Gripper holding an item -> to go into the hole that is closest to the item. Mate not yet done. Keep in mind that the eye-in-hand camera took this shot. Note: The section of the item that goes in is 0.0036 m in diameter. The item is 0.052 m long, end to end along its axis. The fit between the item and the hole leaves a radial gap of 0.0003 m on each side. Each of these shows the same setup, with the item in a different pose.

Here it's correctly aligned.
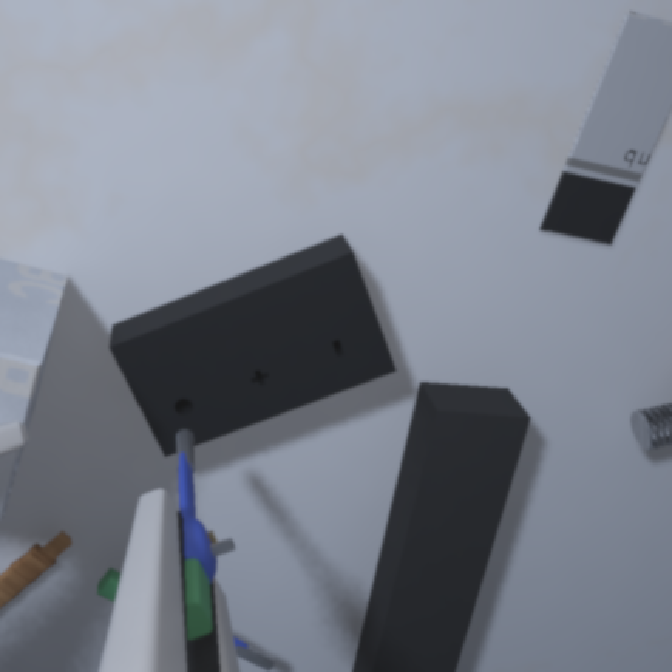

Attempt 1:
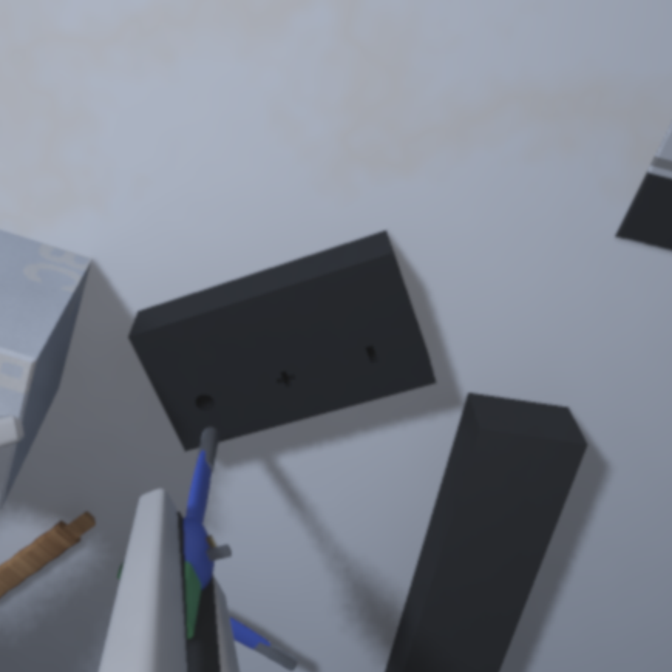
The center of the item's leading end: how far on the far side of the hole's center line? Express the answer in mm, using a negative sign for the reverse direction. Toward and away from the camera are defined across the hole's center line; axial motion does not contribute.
3.8
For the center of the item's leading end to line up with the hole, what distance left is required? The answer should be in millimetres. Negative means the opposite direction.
2.5
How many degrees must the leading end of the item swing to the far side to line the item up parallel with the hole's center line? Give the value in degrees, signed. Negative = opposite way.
-2
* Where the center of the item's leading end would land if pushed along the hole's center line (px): (213, 419)
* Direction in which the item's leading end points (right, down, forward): [0.13, -0.40, 0.91]

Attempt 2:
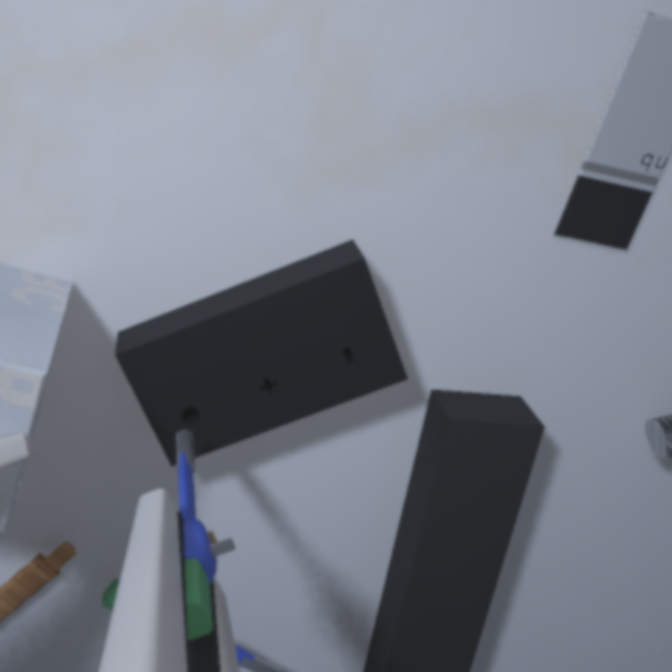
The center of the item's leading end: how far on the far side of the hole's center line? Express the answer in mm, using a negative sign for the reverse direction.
0.1
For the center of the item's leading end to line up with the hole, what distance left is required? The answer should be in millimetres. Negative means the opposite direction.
-1.5
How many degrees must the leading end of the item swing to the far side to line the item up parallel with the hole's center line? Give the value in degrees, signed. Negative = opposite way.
0
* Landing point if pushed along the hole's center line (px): (184, 416)
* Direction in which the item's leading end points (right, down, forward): [-0.03, -0.38, 0.92]

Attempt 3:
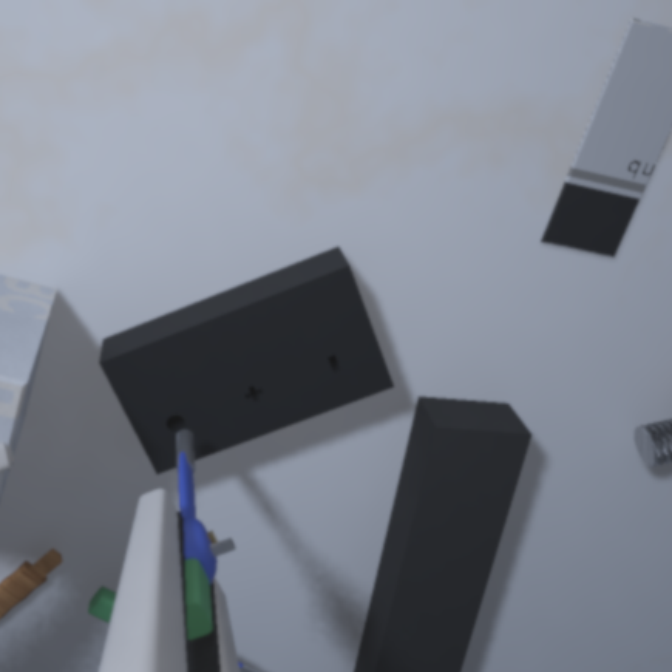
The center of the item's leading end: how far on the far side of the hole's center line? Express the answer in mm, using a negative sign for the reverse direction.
-0.9
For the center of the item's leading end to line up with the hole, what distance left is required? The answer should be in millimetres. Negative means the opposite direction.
1.8
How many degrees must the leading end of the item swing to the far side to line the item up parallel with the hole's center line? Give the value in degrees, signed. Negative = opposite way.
0
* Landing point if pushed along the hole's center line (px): (184, 419)
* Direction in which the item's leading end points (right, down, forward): [-0.03, -0.38, 0.92]

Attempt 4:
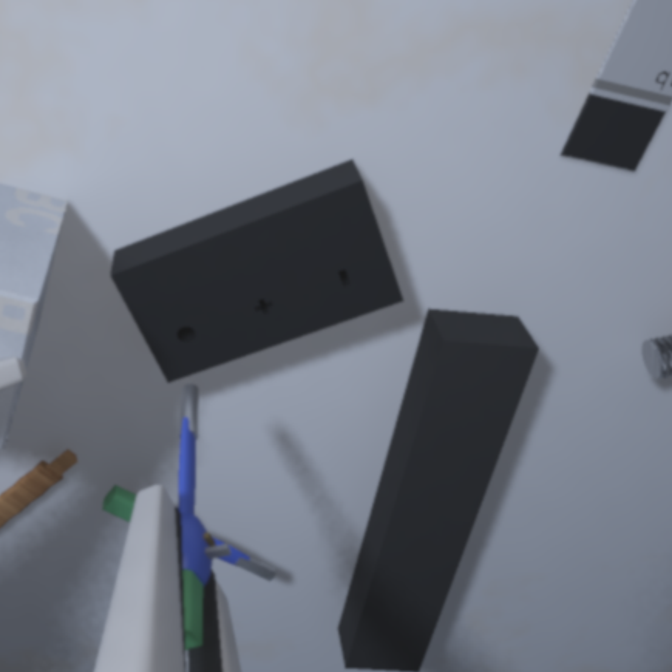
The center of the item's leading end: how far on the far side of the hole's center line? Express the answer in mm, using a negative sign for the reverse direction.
0.9
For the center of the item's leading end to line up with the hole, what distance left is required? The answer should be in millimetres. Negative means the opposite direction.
0.7
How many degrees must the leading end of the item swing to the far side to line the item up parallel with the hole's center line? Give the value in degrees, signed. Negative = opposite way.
11
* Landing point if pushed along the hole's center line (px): (189, 337)
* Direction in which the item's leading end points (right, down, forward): [0.02, -0.66, 0.75]

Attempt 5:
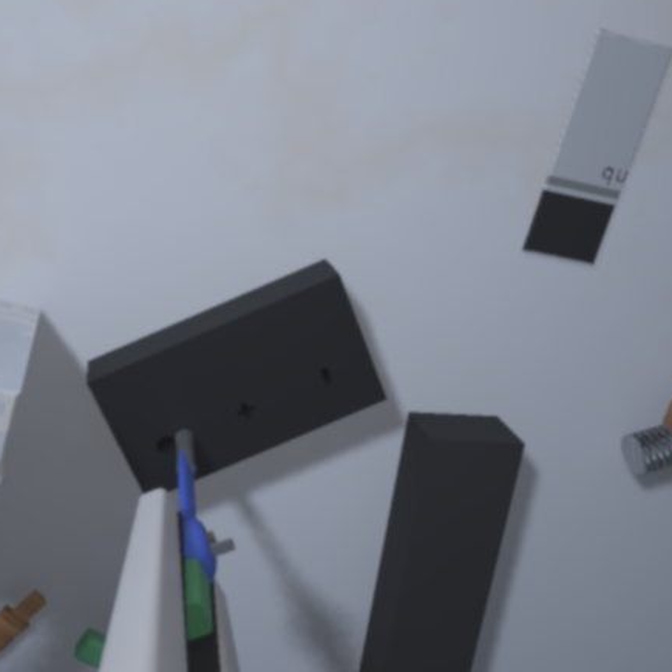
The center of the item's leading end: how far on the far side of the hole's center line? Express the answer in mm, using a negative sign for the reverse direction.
-1.4
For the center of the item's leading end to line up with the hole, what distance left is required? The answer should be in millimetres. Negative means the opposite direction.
4.1
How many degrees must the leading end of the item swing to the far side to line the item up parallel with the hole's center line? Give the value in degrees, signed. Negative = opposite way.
4
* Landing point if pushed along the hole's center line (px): (184, 435)
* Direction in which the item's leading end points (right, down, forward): [-0.03, -0.38, 0.92]

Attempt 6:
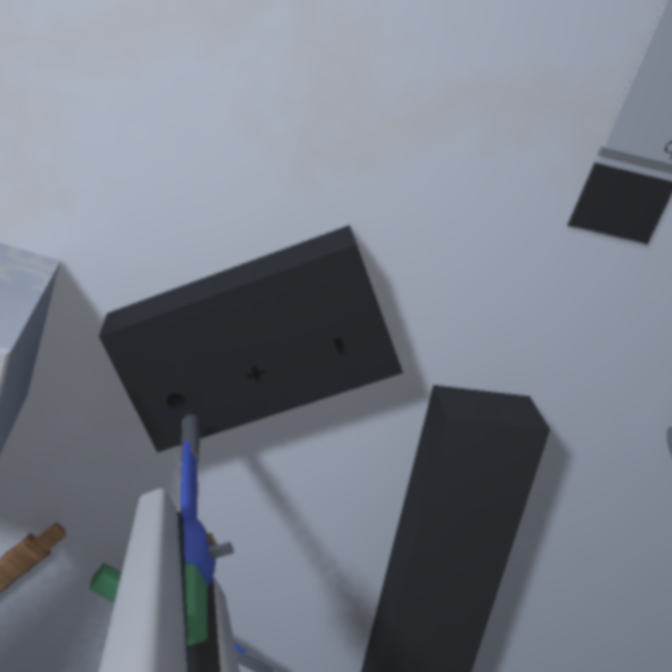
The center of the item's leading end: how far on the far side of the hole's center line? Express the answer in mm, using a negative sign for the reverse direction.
1.0
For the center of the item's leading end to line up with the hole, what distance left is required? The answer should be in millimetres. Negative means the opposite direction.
3.6
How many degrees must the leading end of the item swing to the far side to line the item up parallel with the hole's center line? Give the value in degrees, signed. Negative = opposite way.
5
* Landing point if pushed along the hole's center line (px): (192, 407)
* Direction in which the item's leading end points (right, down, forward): [0.01, -0.48, 0.88]

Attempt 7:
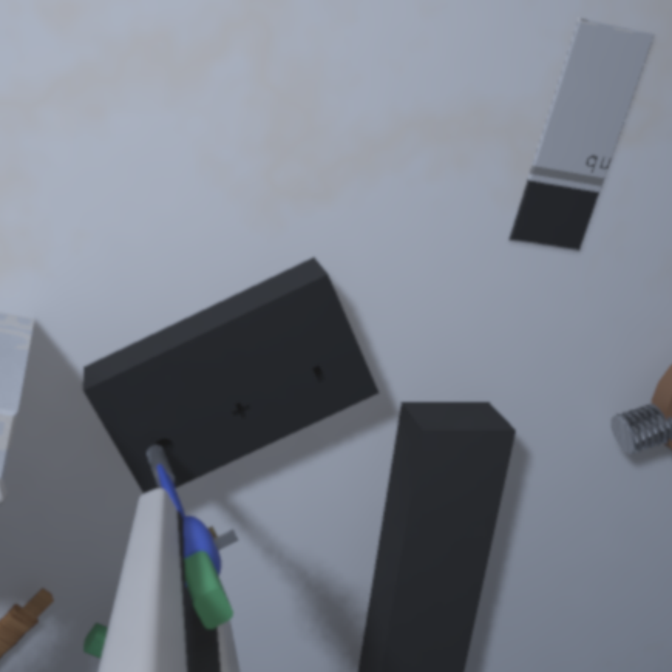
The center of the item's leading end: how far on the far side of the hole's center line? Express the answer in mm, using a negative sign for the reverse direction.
-0.7
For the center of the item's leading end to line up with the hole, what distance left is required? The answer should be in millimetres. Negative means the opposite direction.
-2.0
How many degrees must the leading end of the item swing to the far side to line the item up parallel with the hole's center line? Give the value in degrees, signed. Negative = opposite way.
-3
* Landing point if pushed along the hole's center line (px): (154, 445)
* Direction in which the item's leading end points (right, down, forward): [-0.22, -0.28, 0.94]
